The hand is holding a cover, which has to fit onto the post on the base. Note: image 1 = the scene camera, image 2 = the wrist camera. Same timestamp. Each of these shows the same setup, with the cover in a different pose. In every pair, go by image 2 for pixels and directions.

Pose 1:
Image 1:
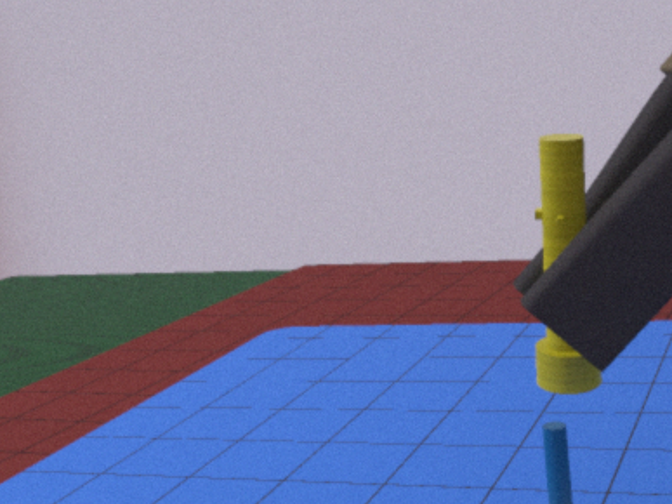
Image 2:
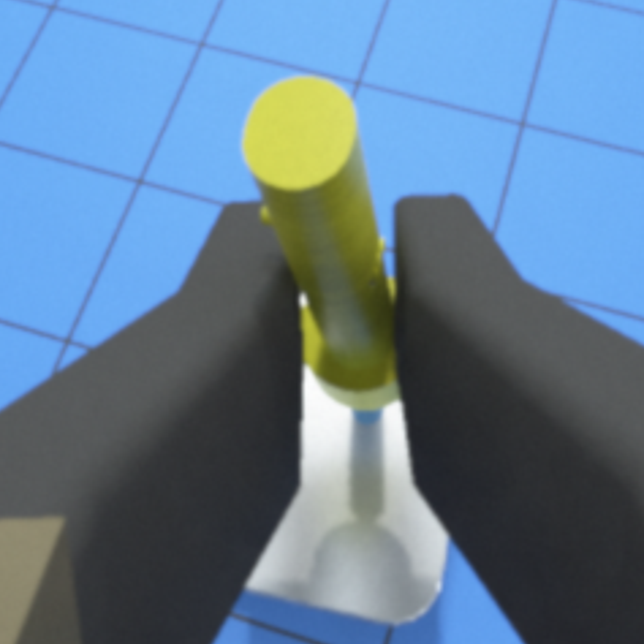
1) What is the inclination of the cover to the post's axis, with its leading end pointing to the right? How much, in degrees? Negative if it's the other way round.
6
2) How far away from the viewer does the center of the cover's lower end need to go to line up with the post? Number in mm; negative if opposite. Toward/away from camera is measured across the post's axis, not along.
4
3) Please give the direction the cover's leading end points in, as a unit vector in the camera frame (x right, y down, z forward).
[0.12, 0.43, 0.89]

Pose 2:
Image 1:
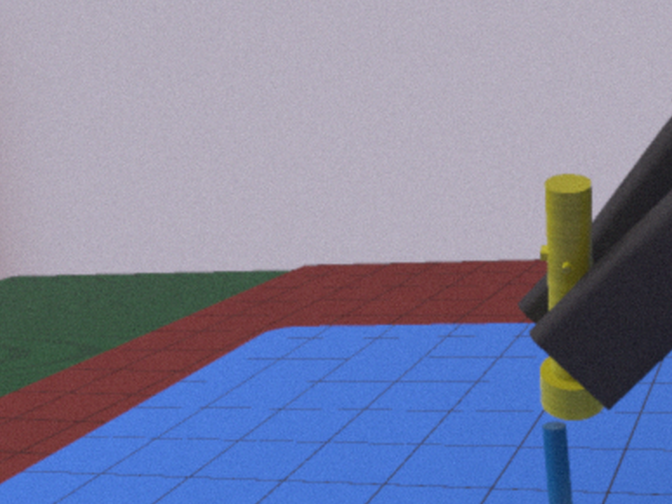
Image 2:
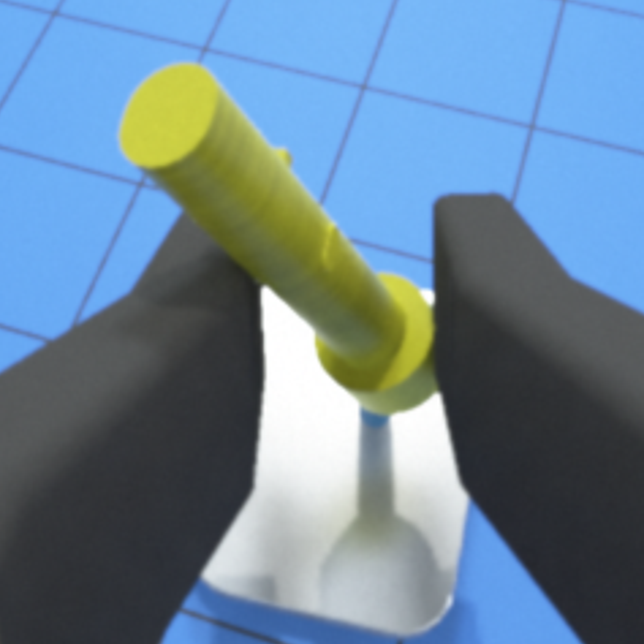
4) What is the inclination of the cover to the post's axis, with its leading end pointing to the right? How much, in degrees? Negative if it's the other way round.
20
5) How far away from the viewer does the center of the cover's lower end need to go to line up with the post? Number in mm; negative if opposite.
5
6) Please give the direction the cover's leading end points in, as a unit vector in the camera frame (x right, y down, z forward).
[0.37, 0.47, 0.80]

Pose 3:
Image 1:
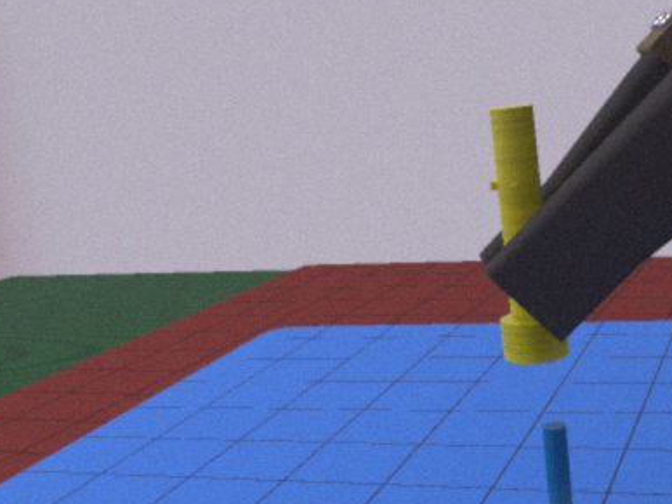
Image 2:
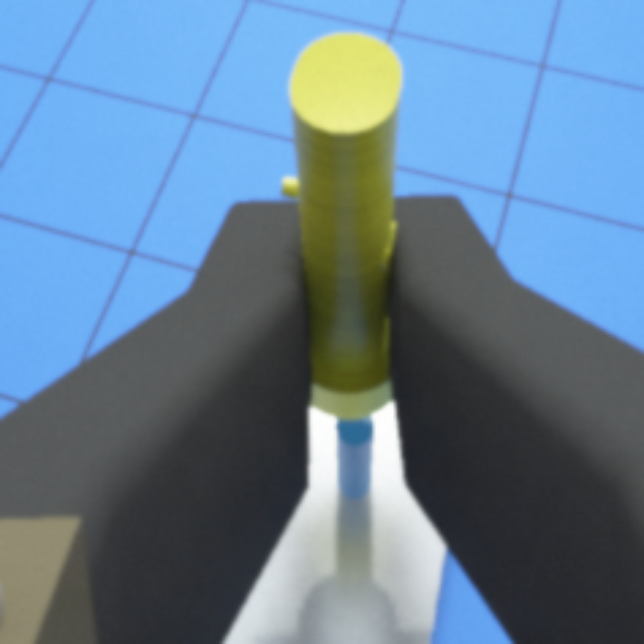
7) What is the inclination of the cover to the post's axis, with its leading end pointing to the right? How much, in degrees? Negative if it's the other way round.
0
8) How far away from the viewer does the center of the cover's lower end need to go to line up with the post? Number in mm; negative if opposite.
-3
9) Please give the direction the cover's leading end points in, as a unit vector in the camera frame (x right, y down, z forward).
[0.02, 0.52, 0.85]

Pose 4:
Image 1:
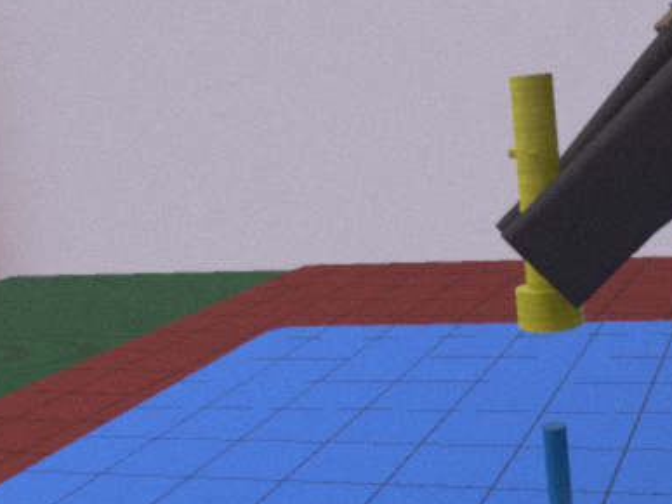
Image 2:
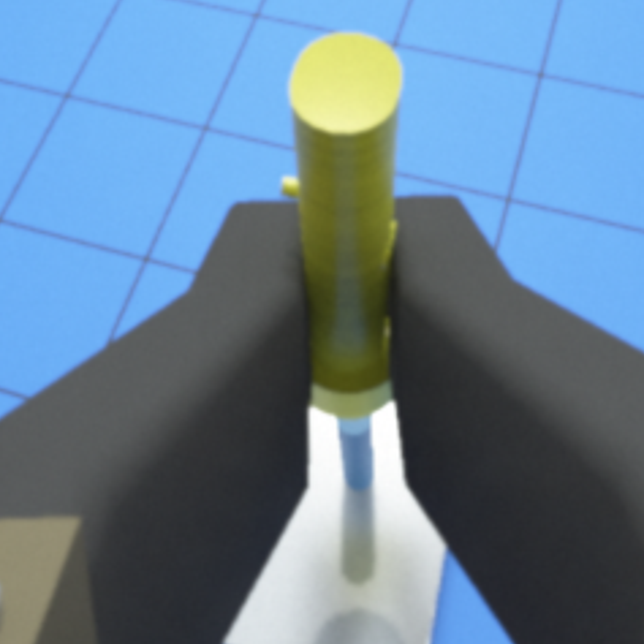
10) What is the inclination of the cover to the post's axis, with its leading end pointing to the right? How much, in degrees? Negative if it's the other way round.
-2
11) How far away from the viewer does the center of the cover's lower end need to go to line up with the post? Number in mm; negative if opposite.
1
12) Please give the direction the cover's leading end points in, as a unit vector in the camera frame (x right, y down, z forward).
[0.02, 0.52, 0.85]

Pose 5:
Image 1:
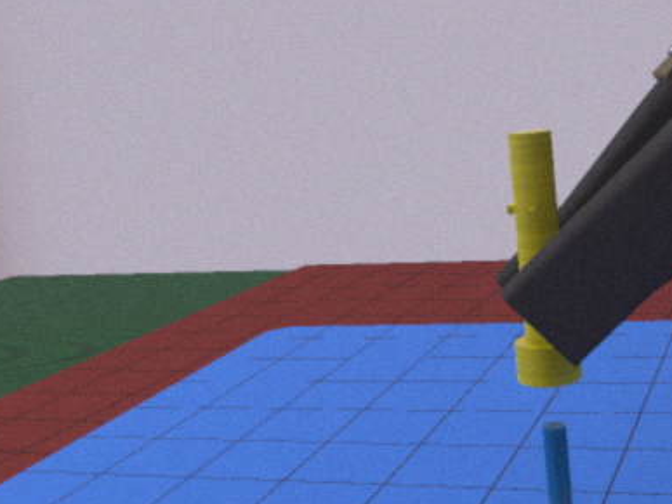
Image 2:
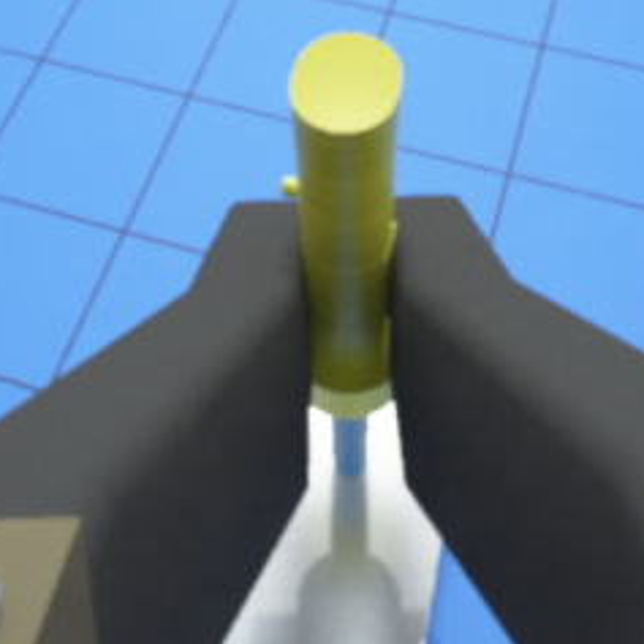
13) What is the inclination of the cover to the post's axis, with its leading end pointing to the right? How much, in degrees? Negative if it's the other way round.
0
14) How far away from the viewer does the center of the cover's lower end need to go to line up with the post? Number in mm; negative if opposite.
0
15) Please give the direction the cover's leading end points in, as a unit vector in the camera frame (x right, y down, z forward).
[0.02, 0.52, 0.85]

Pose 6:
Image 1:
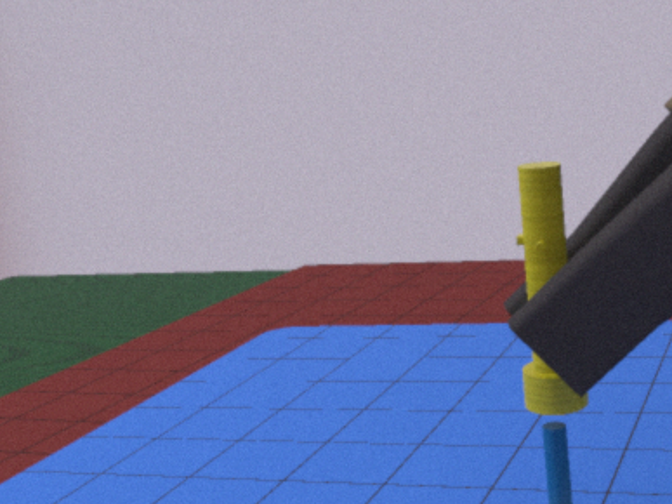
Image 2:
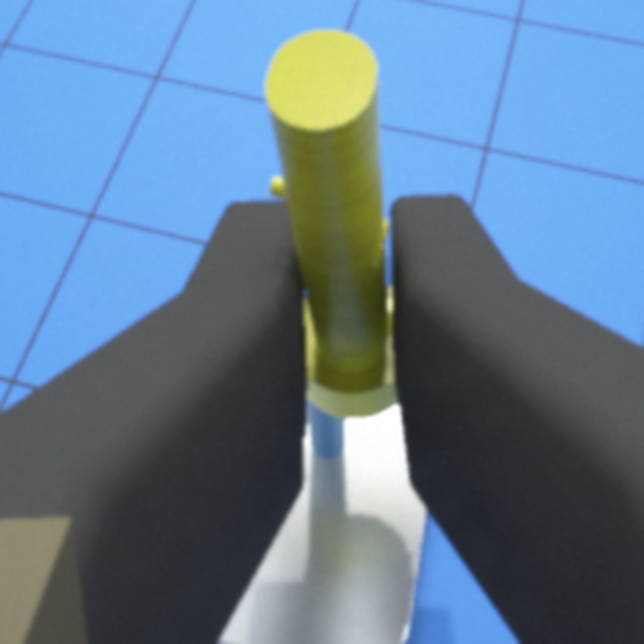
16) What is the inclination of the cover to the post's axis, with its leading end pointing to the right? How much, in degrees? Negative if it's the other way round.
3
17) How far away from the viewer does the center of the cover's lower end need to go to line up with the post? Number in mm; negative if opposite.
1
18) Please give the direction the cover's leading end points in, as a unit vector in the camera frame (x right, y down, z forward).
[0.07, 0.53, 0.85]
